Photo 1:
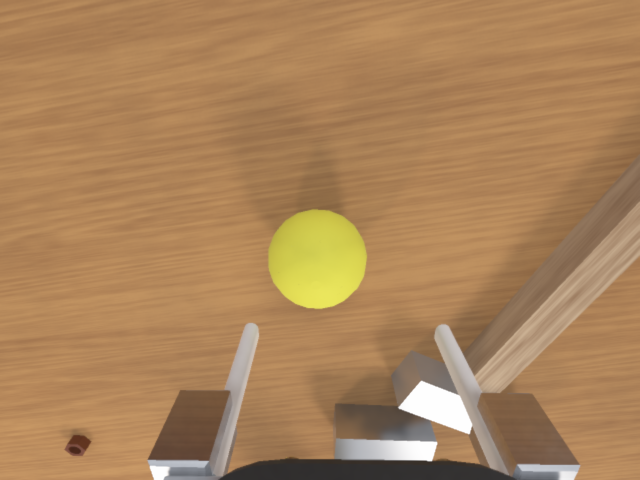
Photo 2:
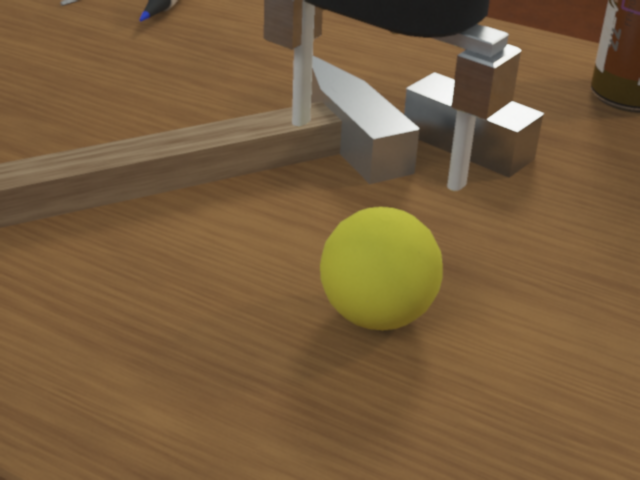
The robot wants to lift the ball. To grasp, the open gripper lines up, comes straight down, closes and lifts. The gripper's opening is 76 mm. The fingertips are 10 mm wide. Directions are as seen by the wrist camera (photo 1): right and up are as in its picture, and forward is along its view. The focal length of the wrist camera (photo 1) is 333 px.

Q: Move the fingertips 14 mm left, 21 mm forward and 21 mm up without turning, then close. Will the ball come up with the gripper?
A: No
